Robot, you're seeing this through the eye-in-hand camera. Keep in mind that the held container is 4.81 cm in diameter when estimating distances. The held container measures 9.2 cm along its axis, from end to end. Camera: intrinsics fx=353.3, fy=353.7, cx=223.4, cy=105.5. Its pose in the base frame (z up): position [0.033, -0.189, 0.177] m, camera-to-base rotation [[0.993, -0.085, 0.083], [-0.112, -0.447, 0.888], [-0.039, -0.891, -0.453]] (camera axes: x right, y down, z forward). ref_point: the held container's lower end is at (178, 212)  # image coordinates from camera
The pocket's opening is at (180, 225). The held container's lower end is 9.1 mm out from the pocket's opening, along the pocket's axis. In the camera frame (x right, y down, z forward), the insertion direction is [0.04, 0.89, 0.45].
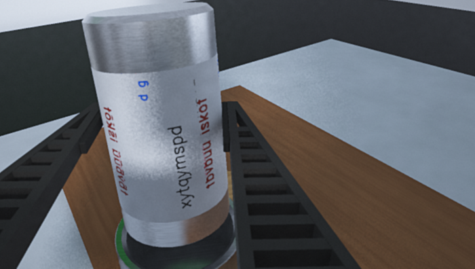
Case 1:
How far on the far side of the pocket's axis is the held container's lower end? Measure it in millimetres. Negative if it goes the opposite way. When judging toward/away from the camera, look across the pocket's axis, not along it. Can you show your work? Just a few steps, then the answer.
Leading end at (178, 212), pocket at (180, 225)
Gap along the axis ≈ 9.1 mm
Pushed straight in, it lands at (180, 227)
Its miss has a component of 1.9 px toward the camera
Scale that way ≈ 1.56 px/mm
Offset = 1.9 / 1.56 = 1.2 mm
=> -1.2
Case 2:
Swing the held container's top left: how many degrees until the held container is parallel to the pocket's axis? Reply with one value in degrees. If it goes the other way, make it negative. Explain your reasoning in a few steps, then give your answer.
Leading end at (178, 212)
50 mm back along its center line: (163, 112)
If it were straight, that would be at (165, 118)
The difference has a component of 1.5 px left
At about 2.49 px/mm, that's 1.5 / 2.49 = 0.6 mm
Its top leans asin(0.6 / 50) = 1° that way, so its leading end points right
=> -1
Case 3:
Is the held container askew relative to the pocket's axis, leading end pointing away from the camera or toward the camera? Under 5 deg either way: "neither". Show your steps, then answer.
If it were straight, the held container would be seen about 47° from end-on
It's seen about 54° from end-on
Its top leans 54 - 47 = 7° away from the camera, so its leading end points toward the camera
=> Toward
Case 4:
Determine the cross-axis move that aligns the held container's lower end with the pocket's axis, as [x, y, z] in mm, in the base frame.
[0.1, 1.2, 0.0]
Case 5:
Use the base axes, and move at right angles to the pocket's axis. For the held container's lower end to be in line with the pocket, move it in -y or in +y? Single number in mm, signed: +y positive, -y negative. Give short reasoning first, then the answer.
Move right ≈ 0.2 mm, along [1.00, 0.09, 0.00]
Move away from the camera ≈ 1.2 mm, along [-0.09, 1.00, 0.00]
y: 0.2 × 0.09 + 1.2 × 1.0 = 1.2 mm
=> 1.2
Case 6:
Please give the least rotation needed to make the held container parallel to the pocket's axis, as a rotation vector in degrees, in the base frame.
[7, 1, 0]
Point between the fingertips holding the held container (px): (166, 106)
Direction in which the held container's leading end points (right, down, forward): [0.07, 0.93, 0.35]
